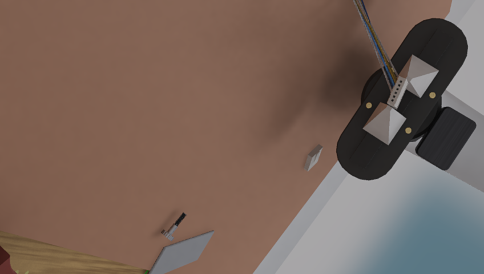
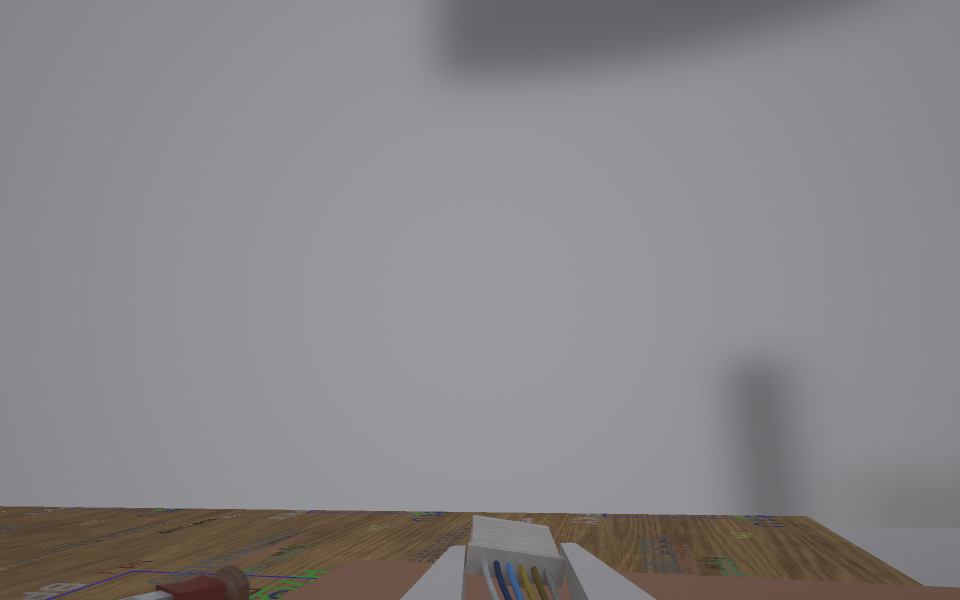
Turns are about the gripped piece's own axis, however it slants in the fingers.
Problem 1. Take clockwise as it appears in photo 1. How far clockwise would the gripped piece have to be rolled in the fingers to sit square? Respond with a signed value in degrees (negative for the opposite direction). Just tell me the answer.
10

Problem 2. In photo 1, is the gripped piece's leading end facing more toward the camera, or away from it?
toward

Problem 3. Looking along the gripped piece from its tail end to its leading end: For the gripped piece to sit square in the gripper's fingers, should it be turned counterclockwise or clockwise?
counterclockwise
